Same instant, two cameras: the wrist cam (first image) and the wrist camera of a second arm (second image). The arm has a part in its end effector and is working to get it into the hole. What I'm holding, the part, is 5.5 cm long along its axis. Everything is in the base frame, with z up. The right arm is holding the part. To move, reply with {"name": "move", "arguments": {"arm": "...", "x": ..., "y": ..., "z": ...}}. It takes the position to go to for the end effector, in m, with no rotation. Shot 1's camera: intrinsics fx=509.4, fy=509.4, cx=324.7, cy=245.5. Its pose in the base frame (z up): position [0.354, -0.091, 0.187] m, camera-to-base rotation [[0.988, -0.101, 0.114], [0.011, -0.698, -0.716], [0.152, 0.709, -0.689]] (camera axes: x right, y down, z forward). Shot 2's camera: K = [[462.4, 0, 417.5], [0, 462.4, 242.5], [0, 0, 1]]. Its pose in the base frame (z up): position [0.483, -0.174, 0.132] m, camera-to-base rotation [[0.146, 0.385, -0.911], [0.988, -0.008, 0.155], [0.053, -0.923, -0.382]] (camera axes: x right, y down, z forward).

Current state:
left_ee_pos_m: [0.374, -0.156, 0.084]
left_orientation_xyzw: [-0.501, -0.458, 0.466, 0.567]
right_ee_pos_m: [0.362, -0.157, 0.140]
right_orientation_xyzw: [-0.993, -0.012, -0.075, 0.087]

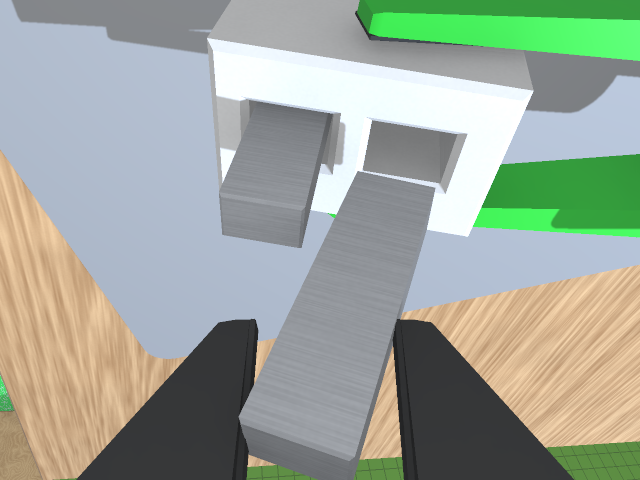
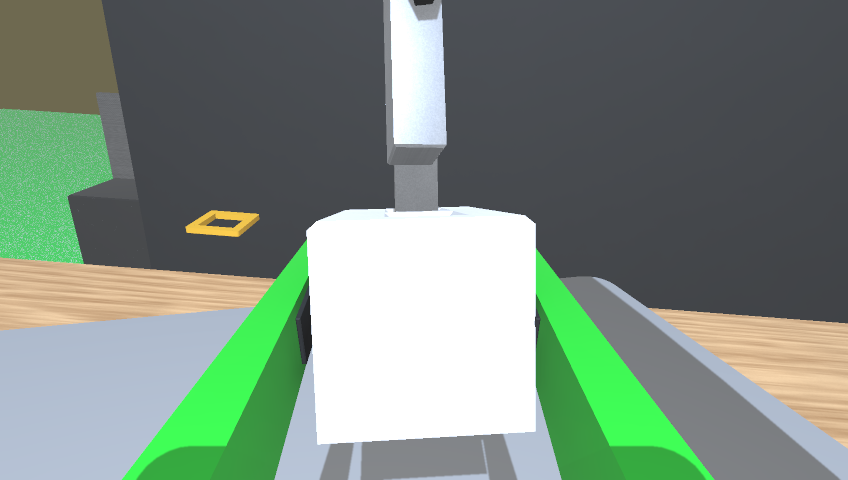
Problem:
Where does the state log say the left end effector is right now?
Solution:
[0.374, -0.156, 0.084]

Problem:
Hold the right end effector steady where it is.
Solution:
{"name": "move", "arguments": {"arm": "right", "x": 0.362, "y": -0.157, "z": 0.140}}

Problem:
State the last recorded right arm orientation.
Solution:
[-0.993, -0.012, -0.075, 0.087]

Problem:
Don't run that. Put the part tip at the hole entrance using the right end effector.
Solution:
{"name": "move", "arguments": {"arm": "right", "x": 0.368, "y": -0.156, "z": 0.128}}
